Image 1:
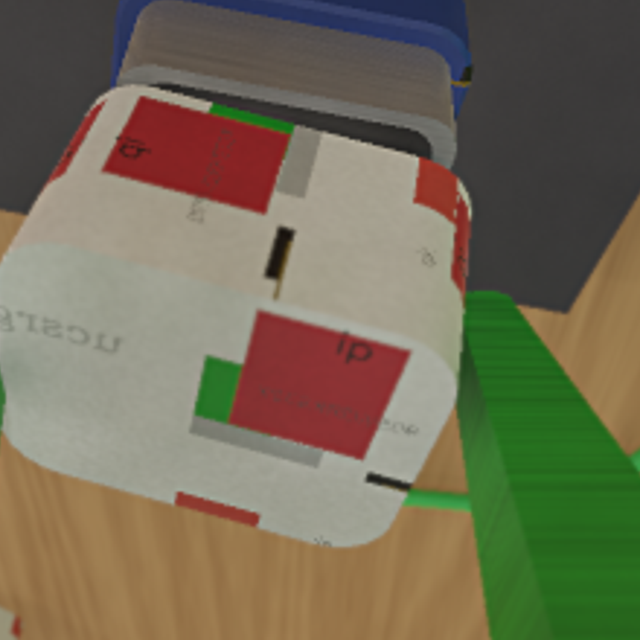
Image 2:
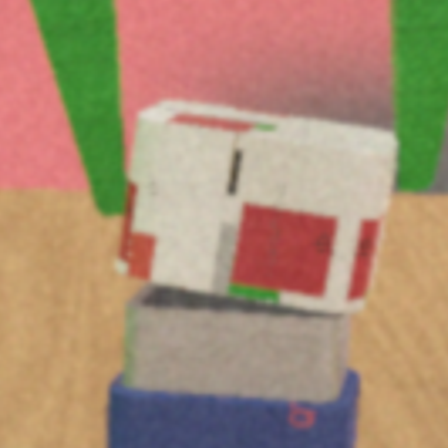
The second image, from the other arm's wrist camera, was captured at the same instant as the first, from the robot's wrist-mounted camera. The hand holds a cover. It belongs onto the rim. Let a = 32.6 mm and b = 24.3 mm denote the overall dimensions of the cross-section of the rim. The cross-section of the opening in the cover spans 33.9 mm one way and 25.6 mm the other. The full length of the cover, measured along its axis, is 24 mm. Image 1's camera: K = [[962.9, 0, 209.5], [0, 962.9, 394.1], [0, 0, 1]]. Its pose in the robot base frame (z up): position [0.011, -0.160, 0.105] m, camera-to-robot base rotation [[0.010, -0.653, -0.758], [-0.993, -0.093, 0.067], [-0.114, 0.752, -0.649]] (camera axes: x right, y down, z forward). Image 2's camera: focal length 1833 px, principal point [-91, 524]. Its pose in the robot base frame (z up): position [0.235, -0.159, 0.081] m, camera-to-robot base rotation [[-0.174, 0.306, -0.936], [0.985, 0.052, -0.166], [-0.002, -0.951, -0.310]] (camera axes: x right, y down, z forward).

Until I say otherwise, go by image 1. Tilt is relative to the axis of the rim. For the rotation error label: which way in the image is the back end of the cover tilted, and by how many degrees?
Left, 7°
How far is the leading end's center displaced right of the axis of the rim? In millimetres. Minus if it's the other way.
-0.4
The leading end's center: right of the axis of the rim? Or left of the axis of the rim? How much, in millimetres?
left, 0.4 mm
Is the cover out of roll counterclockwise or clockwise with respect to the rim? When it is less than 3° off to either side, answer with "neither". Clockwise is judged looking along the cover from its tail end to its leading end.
neither
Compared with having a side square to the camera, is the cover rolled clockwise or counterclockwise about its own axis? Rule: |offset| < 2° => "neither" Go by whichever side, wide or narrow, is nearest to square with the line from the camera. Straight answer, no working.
counterclockwise
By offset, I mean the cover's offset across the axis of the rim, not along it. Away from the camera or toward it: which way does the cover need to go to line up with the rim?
toward
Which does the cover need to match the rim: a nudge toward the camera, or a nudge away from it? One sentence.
It needs a nudge toward the camera.
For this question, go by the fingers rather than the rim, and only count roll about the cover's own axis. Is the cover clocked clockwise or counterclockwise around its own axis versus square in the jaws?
clockwise
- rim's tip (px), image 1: [268, 197]
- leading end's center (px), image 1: [258, 243]
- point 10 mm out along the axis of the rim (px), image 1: [260, 263]
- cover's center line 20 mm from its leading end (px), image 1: [215, 382]
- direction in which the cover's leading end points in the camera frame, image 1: [0.22, -0.72, 0.66]
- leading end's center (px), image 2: [245, 278]
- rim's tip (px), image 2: [240, 298]
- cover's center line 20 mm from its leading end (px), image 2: [267, 150]
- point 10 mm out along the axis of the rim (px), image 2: [243, 233]
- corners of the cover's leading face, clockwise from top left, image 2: [107, 275], [144, 243], [374, 281], [359, 318]
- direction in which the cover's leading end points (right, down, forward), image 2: [-0.10, 0.93, 0.35]
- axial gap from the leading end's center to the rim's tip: 2.4 mm
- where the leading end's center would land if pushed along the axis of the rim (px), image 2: [244, 293]
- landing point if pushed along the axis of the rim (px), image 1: [260, 228]
